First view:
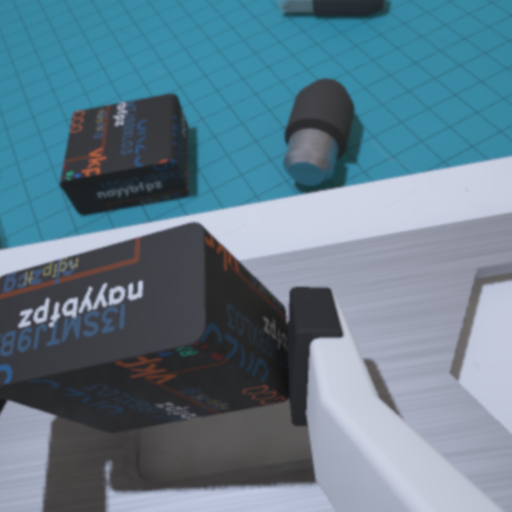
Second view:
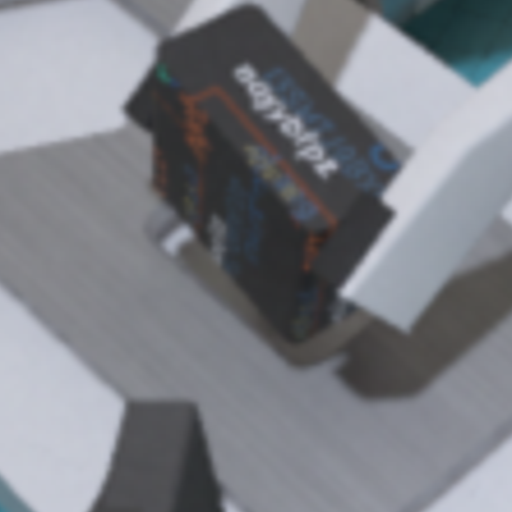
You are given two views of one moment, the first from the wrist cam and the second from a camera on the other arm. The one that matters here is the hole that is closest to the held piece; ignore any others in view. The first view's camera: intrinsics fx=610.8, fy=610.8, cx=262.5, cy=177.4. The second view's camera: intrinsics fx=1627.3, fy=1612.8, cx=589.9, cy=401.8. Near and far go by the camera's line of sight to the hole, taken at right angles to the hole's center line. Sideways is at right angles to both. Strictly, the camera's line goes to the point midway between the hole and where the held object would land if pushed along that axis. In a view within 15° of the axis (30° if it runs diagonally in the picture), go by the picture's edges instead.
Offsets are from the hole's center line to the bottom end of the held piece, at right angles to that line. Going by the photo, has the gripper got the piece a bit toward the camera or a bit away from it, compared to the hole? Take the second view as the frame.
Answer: A bit toward the camera, 6.3 mm.
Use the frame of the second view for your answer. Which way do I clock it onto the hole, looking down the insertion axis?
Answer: Counterclockwise
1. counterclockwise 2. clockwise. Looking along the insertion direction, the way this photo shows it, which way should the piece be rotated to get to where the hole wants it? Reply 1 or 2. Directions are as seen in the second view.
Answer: 1
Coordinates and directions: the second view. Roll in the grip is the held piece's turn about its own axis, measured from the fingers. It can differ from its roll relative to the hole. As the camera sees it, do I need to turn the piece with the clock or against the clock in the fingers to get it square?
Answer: with
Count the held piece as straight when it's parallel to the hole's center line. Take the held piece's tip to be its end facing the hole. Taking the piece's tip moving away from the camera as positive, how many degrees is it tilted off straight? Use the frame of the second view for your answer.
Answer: 9°
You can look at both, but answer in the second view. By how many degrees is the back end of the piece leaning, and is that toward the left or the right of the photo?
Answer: 12°, toward the right.
